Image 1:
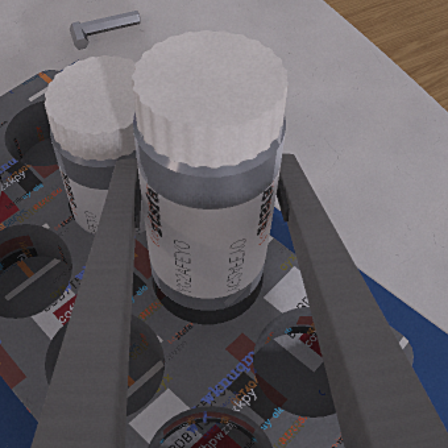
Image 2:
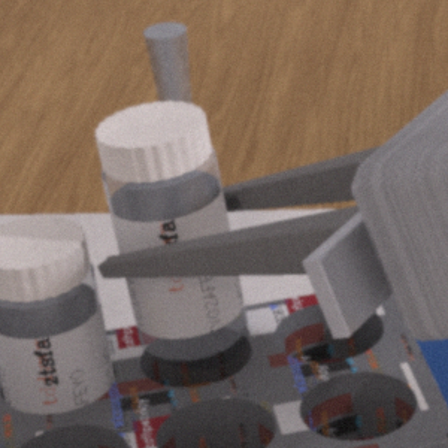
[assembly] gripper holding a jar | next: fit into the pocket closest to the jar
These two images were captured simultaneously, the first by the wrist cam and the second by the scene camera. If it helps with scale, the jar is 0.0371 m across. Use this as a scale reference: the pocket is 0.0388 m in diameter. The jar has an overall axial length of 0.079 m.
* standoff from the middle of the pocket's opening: 9.2 mm
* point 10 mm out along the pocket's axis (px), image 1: (207, 259)
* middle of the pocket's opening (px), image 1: (207, 273)

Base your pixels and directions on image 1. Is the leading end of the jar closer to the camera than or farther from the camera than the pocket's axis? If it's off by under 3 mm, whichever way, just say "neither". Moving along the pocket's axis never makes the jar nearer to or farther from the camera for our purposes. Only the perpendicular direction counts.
neither

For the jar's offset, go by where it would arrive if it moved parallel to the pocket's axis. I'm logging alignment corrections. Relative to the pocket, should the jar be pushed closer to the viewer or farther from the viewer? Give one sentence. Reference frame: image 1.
It should be pushed farther from the viewer.
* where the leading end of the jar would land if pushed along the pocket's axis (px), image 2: (198, 356)
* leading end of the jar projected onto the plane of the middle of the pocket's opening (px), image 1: (206, 276)
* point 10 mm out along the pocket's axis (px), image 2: (192, 331)
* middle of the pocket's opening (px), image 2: (196, 355)
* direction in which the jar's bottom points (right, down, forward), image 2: [0.11, 0.85, 0.51]
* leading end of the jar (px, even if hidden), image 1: (207, 263)

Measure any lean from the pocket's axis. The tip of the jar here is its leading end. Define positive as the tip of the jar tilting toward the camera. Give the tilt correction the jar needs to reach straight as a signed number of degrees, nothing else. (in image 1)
-4
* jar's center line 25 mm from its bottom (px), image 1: (208, 219)
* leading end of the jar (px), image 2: (195, 334)
